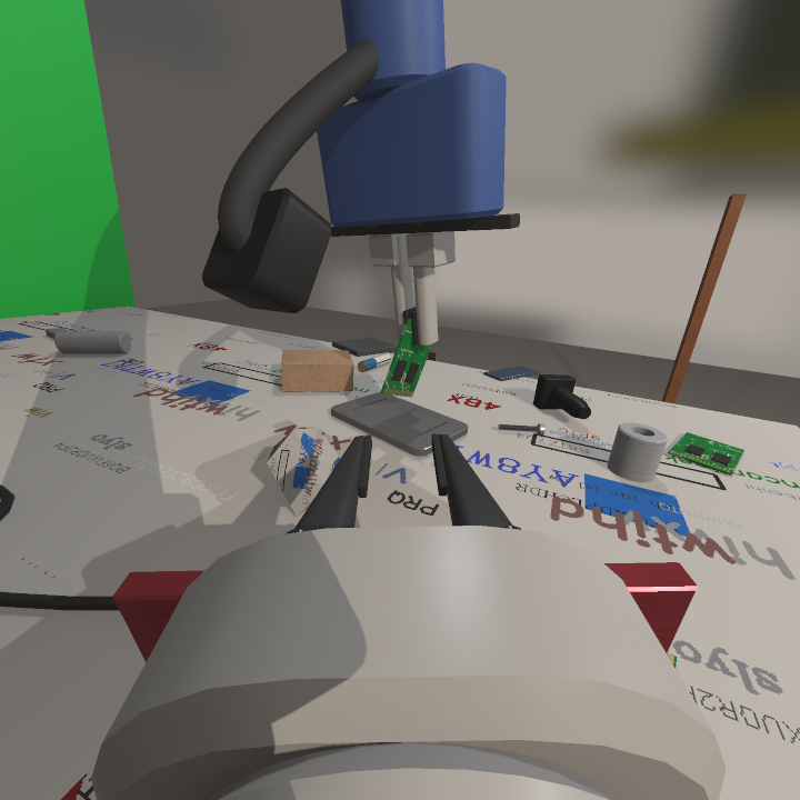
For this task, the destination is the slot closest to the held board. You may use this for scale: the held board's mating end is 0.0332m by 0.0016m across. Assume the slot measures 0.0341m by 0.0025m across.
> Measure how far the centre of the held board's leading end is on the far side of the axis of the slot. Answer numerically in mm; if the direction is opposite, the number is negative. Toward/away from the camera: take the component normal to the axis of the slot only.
-0.9
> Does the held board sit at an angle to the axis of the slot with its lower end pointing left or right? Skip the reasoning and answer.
Left
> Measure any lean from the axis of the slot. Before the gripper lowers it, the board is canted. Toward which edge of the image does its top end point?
Right
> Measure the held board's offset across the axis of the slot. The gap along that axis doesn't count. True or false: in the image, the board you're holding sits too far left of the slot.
True
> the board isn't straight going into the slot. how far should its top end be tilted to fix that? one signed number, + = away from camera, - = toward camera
-9.5°
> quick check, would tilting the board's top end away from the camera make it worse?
yes
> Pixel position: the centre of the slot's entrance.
(399,415)
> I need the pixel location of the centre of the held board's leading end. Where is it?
(396,395)
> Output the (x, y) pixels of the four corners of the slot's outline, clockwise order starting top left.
(380,421), (413,409), (416,410), (383,422)
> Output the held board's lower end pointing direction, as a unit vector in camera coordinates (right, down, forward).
[-0.35, 0.92, 0.19]
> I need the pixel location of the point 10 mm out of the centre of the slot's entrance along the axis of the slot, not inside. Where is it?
(400,402)
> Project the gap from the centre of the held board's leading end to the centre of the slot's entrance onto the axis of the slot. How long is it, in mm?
15.1 mm
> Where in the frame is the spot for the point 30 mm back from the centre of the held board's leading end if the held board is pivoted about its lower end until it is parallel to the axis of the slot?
(400,351)
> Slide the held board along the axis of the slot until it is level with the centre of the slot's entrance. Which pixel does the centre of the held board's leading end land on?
(395,415)
